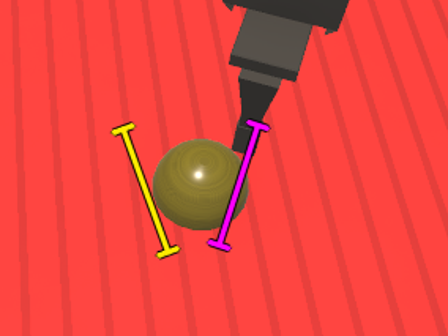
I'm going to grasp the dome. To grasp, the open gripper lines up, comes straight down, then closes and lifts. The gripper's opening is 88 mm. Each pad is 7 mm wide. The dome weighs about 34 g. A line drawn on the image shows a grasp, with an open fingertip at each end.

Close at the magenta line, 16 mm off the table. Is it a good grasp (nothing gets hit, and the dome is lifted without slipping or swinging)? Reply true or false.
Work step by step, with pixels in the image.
Open fingertips: (219, 245) and (257, 125)
Way in: clear.
The fingers overlap it by 7 mm from their tips.
They meet a corner or a slope.
That's too steep for friction to hold.
Answer: false
